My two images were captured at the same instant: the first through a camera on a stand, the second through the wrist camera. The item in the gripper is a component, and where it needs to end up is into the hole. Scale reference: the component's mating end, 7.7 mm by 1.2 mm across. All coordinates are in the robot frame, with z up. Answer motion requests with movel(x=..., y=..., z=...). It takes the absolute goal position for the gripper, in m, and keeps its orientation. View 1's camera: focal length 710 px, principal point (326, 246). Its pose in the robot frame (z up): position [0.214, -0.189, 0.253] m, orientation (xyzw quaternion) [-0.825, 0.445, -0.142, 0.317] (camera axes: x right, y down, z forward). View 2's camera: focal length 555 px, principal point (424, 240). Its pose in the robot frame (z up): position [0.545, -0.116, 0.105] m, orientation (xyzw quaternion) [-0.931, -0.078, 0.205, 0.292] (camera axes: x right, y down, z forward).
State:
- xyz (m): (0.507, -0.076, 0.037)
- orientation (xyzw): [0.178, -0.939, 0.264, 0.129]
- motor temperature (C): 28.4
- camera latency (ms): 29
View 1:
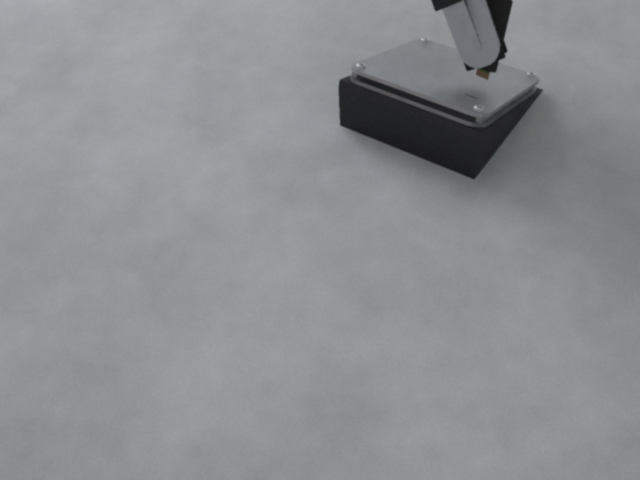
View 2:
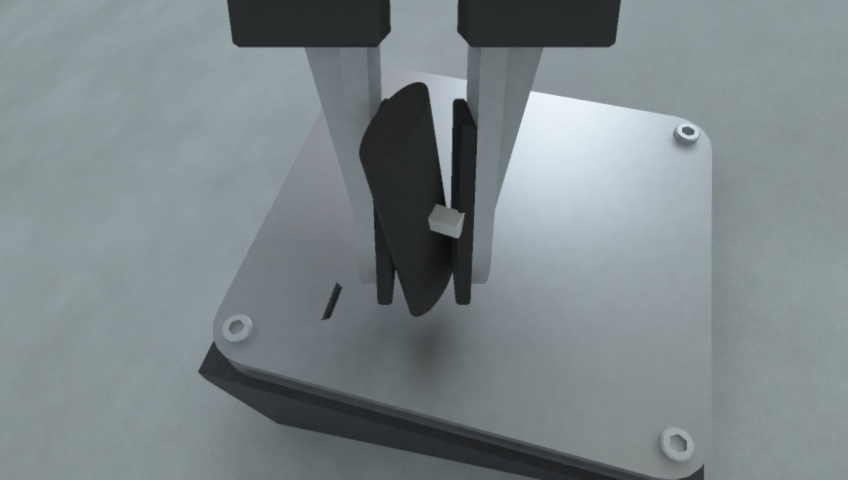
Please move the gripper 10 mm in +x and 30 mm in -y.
movel(x=0.517, y=-0.106, z=0.037)
